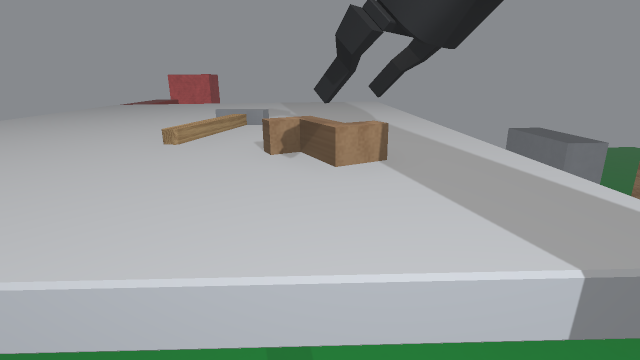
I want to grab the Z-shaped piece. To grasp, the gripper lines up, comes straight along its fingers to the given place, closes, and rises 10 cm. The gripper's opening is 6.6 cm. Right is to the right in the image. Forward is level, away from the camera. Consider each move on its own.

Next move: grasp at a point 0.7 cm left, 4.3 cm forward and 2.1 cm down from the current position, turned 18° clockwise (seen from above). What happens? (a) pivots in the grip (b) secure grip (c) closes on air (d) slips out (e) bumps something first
d

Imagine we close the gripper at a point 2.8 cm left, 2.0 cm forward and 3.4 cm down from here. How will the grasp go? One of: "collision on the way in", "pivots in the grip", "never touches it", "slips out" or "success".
collision on the way in

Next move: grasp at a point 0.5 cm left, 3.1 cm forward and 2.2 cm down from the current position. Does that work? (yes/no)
no

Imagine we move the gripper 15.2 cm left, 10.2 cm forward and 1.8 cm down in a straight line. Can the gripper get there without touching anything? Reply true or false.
true

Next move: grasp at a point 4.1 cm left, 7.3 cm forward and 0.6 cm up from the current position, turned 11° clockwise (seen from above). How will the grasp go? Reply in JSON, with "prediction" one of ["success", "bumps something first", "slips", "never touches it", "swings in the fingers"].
{"prediction": "never touches it"}

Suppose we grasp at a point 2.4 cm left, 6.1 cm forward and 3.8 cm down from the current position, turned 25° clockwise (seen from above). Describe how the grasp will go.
It's held firmly, and lifts cleanly.
